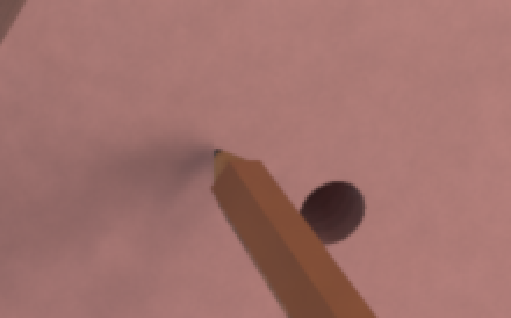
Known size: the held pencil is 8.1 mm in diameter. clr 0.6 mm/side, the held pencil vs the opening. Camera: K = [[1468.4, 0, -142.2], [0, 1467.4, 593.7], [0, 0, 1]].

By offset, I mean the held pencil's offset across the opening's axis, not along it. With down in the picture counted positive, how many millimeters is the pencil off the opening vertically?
-9.0 mm
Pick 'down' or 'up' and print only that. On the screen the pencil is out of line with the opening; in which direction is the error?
up
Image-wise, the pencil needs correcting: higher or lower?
Lower
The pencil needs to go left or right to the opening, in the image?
Right
